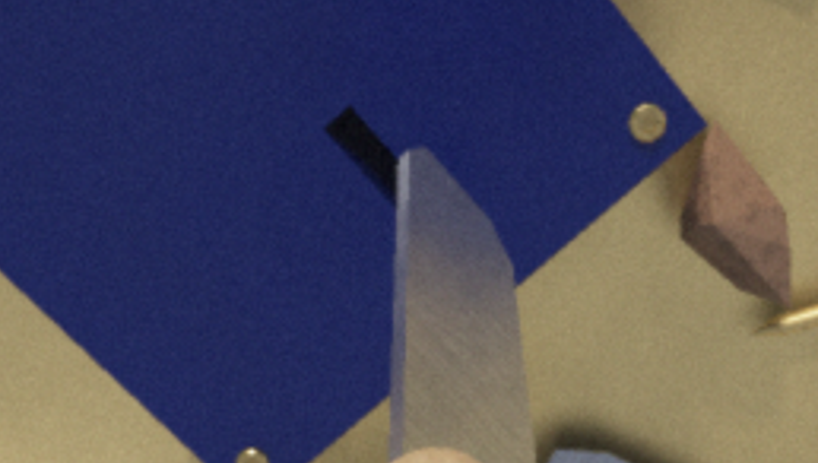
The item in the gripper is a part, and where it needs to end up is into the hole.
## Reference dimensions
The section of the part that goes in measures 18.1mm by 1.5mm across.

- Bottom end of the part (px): (455, 185)
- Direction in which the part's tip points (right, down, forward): [-0.02, -0.60, 0.80]
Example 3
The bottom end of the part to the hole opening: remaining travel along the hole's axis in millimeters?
Unclear from nearly end-on: about 0 to 19 mm. A look from the side would help.
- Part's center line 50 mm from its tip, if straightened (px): (460, 318)
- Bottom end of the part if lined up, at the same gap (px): (391, 204)
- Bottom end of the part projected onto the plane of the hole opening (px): (455, 164)
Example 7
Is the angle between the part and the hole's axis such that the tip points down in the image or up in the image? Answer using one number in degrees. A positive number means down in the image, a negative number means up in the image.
-10
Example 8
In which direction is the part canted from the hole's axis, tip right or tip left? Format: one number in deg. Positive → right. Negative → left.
-1
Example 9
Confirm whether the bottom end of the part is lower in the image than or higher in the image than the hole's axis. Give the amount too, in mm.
Higher, 2.1 mm
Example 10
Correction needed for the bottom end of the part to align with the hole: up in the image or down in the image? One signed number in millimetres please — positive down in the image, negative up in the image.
2.1
